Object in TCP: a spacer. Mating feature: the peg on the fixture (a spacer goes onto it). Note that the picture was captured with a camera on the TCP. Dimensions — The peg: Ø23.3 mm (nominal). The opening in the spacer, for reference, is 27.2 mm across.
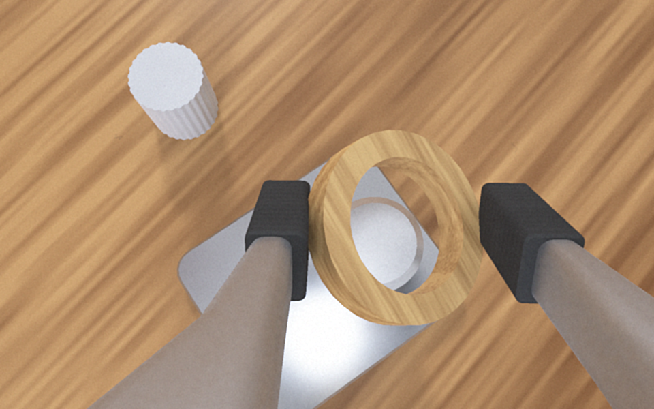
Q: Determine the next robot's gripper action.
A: Swing the spacer's top 28 degrees left, pivoting on its leading end. Then guide it straight on.
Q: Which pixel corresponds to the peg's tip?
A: (375, 242)
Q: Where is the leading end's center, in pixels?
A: (388, 230)
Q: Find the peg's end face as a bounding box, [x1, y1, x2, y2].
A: [335, 203, 416, 283]
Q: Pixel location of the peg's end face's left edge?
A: (335, 242)
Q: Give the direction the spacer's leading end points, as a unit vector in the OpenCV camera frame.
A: [-0.48, 0.19, 0.86]
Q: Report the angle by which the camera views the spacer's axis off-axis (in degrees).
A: 36 degrees
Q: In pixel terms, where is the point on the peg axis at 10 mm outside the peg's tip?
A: (380, 235)
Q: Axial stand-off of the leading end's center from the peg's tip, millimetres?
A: Can't tell exactly from nearly end-on: roughly 9 to 22 mm. A look from the side would settle it.
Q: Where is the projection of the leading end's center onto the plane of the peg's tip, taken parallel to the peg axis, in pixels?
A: (380, 243)
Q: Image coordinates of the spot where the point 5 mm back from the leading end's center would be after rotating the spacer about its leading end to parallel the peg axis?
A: (391, 225)
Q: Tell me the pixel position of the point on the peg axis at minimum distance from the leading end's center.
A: (383, 229)
